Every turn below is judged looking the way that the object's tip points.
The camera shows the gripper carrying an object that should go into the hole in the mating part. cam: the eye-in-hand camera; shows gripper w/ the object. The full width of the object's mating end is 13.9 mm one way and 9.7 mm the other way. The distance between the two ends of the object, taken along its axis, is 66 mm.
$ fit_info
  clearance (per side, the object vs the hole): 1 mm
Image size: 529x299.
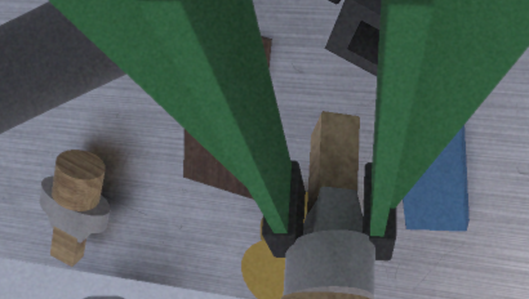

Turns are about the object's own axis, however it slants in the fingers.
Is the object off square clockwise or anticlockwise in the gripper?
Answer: clockwise
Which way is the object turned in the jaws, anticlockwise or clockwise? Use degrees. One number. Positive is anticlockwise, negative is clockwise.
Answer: -15
